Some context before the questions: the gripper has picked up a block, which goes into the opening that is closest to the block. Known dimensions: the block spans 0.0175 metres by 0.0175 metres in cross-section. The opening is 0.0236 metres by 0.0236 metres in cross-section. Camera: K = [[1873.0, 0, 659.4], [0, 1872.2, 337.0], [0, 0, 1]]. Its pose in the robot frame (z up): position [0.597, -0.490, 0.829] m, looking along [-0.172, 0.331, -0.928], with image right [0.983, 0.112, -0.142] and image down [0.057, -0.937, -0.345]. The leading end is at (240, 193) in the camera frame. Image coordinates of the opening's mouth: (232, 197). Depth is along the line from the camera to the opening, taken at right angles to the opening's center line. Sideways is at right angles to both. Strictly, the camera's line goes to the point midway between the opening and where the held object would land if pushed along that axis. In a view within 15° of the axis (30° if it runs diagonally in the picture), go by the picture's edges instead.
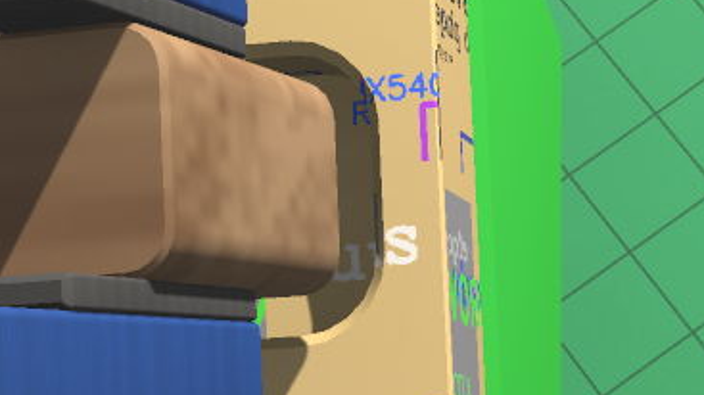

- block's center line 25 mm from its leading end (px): (69, 159)
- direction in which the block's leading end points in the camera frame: [0.26, 0.02, 0.97]
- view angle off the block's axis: 28°
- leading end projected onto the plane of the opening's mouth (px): (252, 197)

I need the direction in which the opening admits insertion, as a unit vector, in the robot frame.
[-0.04, 0.28, -0.96]

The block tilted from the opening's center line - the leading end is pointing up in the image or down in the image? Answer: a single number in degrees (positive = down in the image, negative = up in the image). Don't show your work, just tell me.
-5

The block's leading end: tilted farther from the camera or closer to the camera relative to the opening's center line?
closer

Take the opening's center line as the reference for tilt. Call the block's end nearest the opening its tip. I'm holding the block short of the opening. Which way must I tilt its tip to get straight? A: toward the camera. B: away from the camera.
B

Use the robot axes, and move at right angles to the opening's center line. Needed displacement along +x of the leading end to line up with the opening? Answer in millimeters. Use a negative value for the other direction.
-2

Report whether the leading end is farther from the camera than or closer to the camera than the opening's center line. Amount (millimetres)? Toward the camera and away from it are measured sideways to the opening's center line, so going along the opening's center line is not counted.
closer, 2 mm
